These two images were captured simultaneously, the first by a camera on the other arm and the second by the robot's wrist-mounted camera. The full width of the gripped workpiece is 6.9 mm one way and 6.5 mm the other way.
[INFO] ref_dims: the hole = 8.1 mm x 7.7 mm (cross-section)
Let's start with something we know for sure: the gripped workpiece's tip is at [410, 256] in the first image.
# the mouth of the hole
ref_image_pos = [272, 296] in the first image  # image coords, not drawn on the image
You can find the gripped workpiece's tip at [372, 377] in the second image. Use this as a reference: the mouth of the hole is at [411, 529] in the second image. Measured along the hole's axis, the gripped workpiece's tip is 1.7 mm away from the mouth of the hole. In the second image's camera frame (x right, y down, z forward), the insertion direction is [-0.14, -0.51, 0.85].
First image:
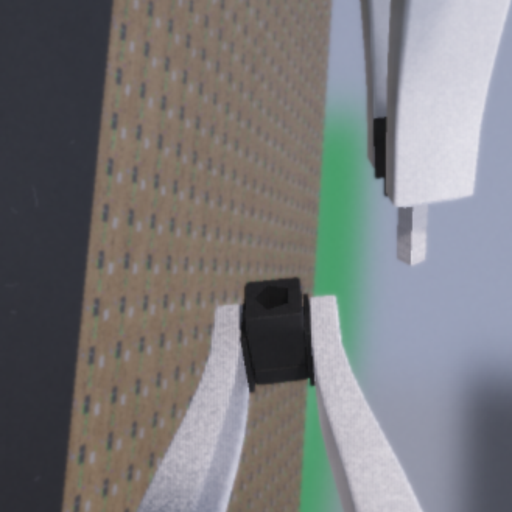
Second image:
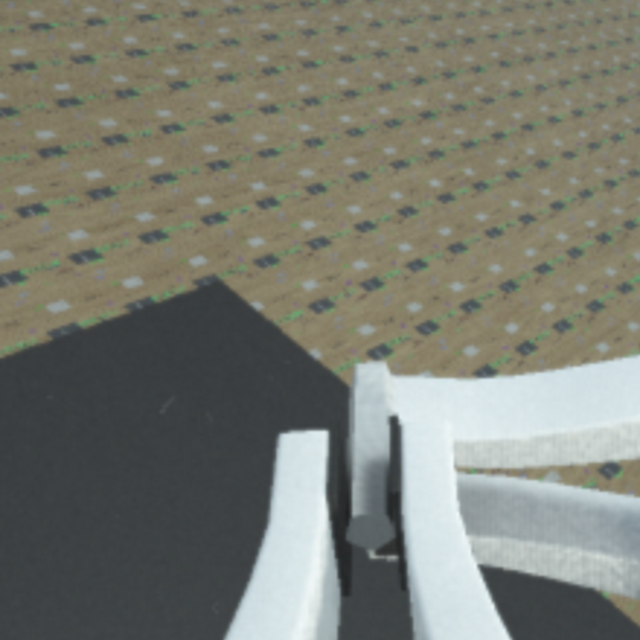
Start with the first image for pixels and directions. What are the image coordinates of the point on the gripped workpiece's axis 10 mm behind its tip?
[411, 223]
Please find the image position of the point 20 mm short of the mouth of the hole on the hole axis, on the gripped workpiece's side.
[263, 227]
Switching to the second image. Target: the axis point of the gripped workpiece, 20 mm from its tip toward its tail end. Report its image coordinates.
[371, 465]
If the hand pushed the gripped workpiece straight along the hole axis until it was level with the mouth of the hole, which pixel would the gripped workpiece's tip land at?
[371, 371]
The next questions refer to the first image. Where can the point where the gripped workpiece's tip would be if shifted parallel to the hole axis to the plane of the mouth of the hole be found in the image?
[410, 261]
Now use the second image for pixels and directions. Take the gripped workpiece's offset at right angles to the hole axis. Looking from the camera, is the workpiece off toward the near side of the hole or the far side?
Near side
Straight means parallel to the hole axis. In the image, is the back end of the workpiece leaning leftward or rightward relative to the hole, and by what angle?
Leftward, 2°
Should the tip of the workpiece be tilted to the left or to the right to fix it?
The tip should be tilted to the left.
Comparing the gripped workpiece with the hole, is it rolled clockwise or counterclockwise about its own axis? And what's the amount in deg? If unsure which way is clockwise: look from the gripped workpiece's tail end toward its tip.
6° counterclockwise
